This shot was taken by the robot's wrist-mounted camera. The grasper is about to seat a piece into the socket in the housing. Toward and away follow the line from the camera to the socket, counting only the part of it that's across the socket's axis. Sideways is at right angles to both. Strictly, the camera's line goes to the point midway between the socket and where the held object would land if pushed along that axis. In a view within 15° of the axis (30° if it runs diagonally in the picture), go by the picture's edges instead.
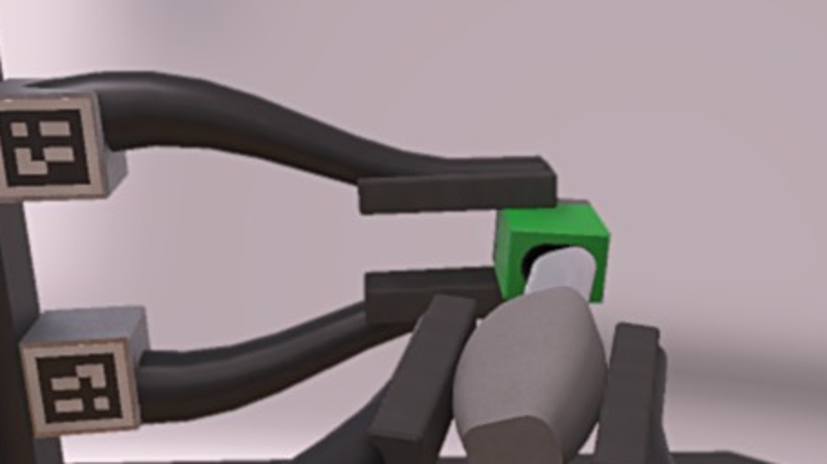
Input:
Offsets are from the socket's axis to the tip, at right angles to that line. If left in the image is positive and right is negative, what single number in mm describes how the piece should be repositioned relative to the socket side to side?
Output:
+1 mm
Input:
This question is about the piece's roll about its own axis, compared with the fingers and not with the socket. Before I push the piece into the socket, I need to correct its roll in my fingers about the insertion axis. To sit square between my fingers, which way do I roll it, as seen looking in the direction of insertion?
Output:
Clockwise
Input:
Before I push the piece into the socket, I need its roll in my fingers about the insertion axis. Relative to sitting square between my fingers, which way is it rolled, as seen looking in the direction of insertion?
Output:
Counterclockwise
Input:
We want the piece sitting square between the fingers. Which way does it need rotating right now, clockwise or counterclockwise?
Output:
It needs rotating clockwise, by 25°.
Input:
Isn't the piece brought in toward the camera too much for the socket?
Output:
Yes
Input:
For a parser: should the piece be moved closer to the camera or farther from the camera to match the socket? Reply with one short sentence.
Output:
It should be moved farther from the camera.
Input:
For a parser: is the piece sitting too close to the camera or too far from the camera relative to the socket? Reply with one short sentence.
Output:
It is too close to the camera.
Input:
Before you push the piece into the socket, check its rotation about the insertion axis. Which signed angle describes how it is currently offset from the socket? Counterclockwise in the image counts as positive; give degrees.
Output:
+25°
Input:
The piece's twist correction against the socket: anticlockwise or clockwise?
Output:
The twist correction is clockwise.
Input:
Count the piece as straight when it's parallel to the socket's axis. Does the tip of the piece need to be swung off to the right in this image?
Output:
No.
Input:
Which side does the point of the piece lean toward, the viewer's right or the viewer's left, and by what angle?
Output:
The viewer's right, 18°
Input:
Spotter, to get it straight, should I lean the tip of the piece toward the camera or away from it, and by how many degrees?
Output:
Away from the camera, 2°
